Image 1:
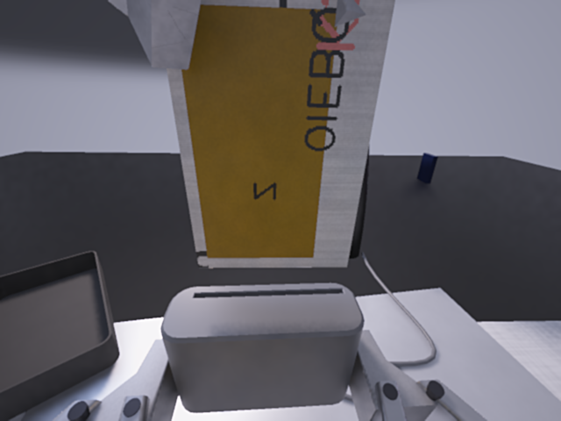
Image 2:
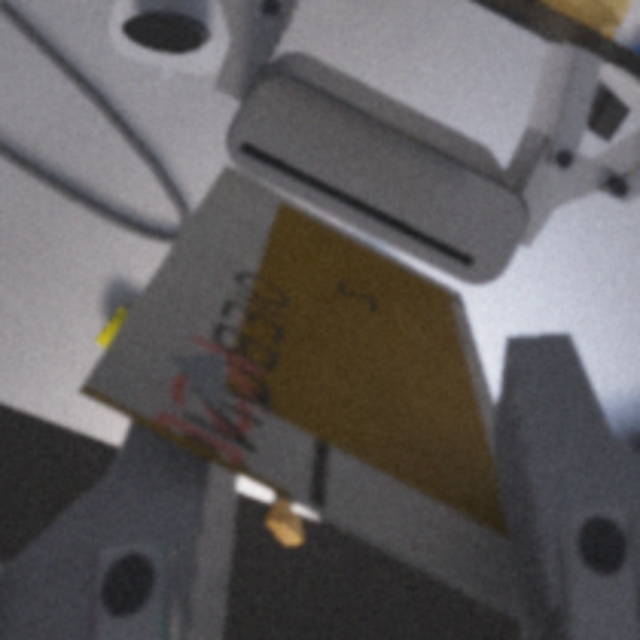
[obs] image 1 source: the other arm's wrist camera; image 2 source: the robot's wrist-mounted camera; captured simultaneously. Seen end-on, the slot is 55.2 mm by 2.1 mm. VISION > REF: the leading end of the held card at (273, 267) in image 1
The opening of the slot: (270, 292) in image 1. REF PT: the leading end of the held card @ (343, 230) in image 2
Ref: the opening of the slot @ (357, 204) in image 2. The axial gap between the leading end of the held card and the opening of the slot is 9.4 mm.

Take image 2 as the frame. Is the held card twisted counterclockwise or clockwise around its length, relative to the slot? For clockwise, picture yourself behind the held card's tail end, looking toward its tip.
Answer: Clockwise

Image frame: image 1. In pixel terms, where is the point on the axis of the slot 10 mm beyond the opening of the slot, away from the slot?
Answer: (270, 271)

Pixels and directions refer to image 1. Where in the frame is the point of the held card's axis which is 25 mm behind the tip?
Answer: (274, 205)

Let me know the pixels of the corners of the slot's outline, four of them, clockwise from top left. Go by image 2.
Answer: (243, 140), (473, 257), (469, 266), (239, 150)

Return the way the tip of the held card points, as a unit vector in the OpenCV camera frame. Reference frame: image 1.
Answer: [-0.02, 0.90, 0.44]

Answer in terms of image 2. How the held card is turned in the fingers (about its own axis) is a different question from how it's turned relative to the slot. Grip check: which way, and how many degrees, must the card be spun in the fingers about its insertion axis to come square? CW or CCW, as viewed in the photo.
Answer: CCW 31°

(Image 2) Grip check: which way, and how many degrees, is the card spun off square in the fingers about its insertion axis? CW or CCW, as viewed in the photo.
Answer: CW 31°

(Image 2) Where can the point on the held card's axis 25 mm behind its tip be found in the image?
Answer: (341, 277)

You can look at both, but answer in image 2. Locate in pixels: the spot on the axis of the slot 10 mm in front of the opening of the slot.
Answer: (357, 218)

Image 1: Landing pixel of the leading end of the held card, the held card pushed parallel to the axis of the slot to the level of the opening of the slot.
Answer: (273, 286)

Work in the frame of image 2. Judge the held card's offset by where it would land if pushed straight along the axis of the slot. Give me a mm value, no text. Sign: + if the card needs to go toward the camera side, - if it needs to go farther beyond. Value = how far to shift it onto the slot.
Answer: 2

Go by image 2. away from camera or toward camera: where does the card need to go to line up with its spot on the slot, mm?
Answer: toward camera, 2 mm

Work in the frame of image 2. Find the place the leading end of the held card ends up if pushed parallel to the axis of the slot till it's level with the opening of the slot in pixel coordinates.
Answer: (344, 215)
